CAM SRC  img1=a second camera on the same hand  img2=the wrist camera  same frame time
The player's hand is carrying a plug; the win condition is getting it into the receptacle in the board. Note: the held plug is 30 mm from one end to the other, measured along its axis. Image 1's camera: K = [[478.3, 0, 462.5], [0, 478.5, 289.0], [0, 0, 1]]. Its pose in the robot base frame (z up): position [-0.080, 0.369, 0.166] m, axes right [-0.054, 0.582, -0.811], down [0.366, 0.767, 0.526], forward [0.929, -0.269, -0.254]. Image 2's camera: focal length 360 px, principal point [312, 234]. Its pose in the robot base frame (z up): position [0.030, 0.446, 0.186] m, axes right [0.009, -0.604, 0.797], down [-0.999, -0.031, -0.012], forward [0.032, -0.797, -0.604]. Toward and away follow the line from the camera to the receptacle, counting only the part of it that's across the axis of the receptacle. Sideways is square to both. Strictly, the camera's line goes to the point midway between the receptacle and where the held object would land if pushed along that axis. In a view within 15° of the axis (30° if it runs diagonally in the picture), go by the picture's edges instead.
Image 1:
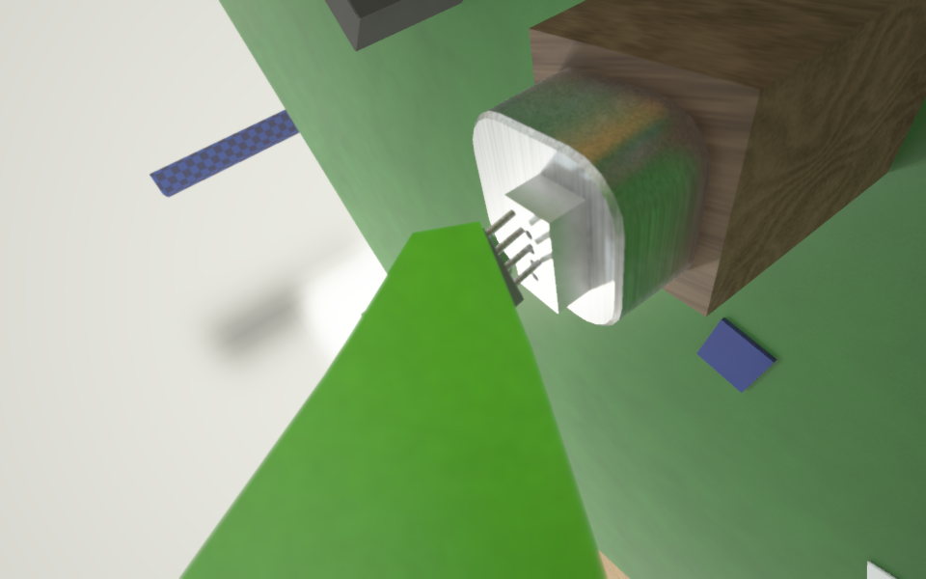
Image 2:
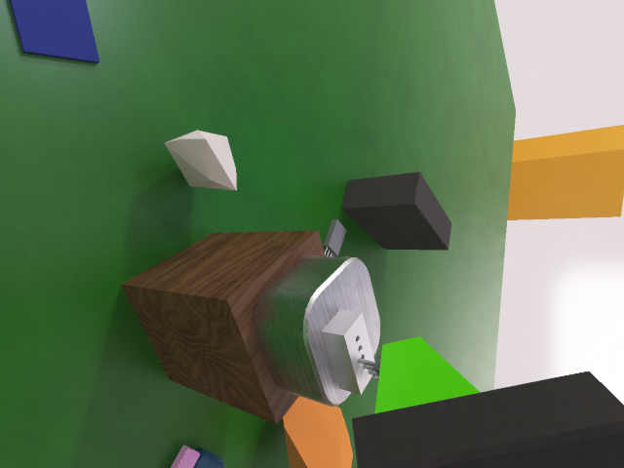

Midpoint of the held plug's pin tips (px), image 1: [526, 237]
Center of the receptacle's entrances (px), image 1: [532, 257]
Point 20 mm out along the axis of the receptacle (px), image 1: [440, 317]
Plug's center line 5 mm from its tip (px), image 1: [506, 255]
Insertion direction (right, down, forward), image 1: [0.81, -0.53, 0.25]
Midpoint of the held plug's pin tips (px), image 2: [366, 369]
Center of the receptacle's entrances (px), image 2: [361, 353]
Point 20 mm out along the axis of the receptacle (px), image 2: [426, 367]
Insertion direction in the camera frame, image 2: [-0.80, 0.01, 0.60]
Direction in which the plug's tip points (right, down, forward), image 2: [-0.72, 0.04, 0.70]
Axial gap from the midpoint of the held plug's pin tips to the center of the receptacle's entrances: 1 mm
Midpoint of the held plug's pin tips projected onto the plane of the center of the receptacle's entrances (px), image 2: [364, 368]
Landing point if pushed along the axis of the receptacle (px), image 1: [530, 235]

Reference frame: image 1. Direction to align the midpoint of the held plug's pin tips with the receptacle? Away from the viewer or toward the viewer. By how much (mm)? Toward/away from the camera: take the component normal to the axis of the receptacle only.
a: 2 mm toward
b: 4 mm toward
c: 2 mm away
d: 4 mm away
d

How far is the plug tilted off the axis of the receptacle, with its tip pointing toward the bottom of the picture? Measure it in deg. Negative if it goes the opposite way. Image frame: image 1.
-7

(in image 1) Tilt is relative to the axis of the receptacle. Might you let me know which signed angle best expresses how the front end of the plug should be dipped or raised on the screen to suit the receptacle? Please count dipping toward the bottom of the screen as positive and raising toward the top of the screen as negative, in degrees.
+7°

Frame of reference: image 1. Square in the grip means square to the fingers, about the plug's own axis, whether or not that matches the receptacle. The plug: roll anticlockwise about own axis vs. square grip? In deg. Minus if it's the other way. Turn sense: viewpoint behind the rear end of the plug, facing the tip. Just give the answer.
+22

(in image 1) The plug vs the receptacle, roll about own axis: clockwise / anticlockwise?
Anticlockwise

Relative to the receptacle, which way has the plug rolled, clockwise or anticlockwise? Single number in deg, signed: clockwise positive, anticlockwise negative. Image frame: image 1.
-22
